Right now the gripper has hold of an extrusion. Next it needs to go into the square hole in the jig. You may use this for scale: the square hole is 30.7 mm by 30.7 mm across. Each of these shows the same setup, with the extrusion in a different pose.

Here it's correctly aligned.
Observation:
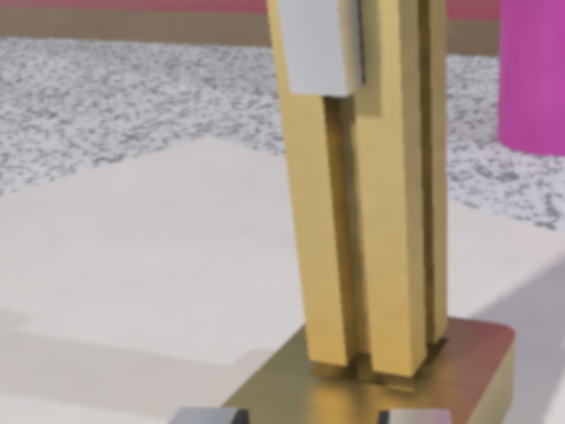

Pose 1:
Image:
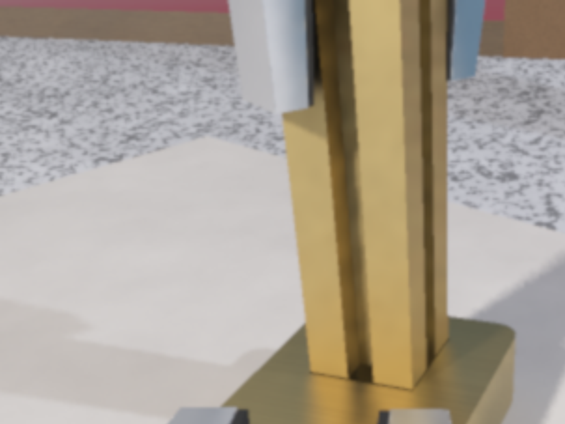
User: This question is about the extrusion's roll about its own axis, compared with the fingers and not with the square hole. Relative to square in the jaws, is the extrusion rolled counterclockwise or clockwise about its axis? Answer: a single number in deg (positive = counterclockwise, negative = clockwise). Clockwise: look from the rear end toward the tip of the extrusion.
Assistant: +28
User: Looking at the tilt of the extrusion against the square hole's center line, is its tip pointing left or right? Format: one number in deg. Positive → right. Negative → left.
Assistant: 0
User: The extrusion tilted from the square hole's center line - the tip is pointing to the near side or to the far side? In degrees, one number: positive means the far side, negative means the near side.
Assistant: 0
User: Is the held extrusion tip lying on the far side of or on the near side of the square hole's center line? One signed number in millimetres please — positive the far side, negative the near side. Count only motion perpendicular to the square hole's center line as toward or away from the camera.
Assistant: 0
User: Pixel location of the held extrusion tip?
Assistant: (381, 354)
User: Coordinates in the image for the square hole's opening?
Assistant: (381, 355)

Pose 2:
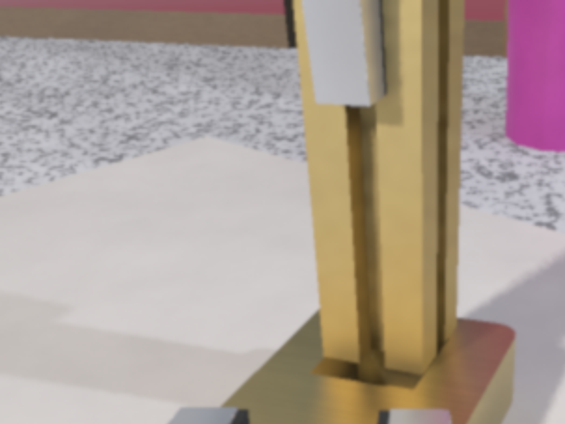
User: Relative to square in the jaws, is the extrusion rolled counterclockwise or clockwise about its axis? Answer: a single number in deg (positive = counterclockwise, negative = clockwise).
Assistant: 0
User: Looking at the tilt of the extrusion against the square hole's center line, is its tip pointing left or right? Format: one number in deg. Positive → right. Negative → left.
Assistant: -1
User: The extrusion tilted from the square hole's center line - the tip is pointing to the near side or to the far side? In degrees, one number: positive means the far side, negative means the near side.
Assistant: +1
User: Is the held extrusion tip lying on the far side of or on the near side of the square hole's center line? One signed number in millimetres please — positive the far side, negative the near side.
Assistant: +8
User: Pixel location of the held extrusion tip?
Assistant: (392, 340)
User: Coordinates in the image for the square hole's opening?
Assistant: (381, 355)

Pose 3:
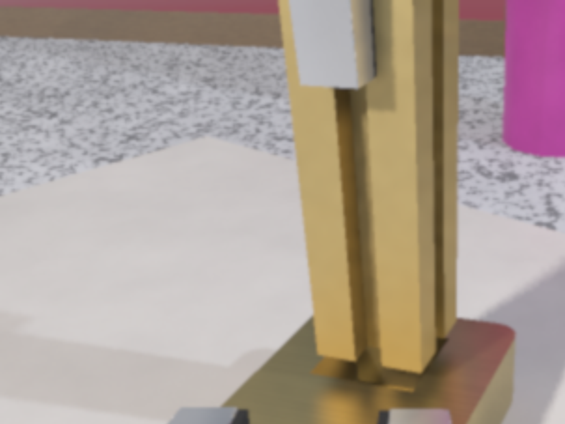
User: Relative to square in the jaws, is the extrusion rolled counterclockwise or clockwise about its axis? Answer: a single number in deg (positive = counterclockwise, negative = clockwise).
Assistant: 0
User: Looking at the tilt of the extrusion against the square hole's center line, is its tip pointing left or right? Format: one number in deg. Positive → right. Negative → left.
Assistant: 0
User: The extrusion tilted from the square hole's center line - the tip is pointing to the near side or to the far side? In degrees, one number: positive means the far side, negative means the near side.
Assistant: +1
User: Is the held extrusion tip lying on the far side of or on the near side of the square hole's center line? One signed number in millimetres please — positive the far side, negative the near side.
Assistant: -1
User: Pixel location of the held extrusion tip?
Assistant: (389, 336)
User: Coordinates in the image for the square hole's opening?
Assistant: (381, 355)

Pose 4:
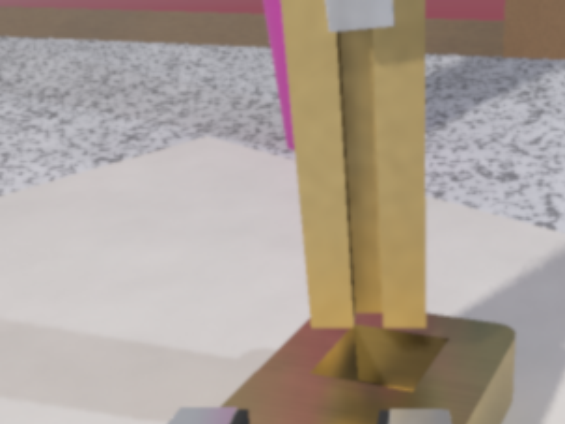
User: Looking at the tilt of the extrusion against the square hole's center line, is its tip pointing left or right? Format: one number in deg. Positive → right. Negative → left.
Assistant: -1
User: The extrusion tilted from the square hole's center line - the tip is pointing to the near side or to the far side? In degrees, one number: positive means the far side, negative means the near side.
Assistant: 0
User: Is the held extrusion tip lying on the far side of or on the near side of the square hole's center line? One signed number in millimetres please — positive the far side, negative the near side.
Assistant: +2
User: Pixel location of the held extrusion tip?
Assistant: (371, 301)
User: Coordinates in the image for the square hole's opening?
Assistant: (381, 355)

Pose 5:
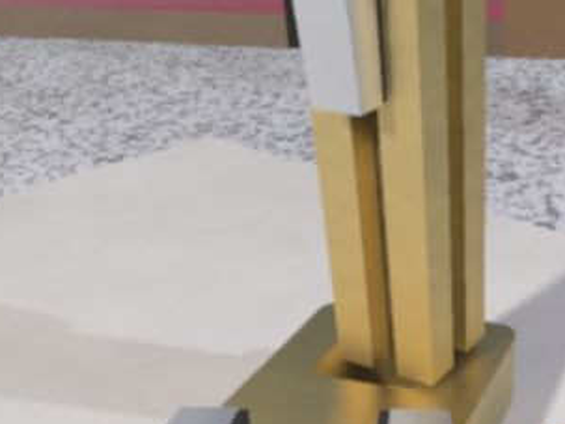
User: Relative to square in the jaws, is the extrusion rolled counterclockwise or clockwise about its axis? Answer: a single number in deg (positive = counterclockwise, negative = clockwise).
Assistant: +1
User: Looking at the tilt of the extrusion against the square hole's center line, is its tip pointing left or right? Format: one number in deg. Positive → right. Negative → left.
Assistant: +1
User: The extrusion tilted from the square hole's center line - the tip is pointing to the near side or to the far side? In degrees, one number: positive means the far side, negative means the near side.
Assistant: +3
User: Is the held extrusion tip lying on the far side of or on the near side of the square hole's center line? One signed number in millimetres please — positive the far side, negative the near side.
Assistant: +1
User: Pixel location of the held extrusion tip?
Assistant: (413, 345)
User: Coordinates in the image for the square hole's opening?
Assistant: (381, 355)

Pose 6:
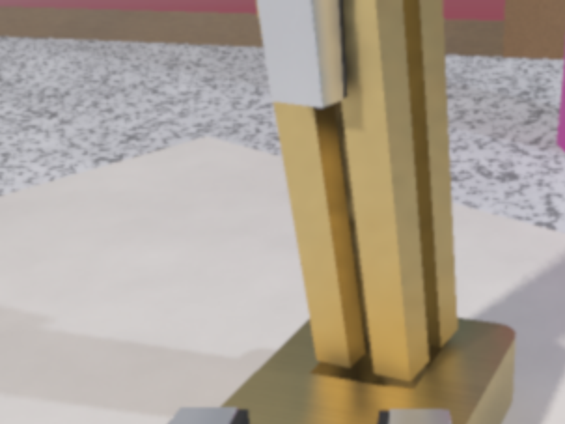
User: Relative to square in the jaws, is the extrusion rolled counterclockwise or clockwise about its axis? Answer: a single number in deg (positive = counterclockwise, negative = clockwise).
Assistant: 0
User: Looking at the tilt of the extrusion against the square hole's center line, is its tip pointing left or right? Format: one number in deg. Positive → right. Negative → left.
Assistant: +3
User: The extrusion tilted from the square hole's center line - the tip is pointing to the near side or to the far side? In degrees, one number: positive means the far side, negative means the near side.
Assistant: +2
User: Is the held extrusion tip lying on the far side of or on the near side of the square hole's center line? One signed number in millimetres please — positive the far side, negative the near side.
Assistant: +3
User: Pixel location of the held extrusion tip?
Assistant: (388, 344)
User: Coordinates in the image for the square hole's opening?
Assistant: (381, 355)

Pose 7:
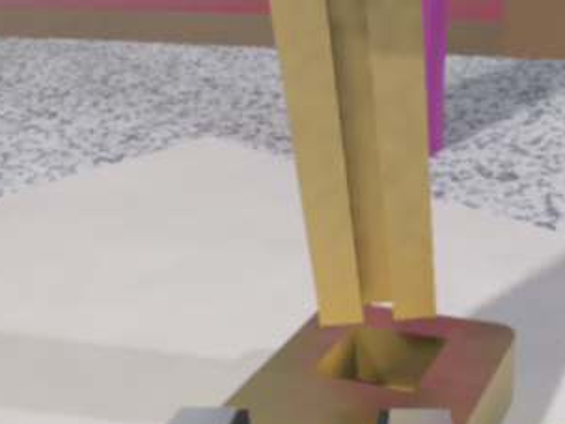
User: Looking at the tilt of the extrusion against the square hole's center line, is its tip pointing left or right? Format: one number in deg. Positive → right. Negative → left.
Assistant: +2
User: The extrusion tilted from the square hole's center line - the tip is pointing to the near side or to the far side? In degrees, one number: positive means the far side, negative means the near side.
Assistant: +6
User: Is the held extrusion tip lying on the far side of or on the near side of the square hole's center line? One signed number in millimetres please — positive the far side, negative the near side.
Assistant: 0
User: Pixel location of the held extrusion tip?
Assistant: (377, 290)
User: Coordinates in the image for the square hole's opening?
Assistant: (381, 355)
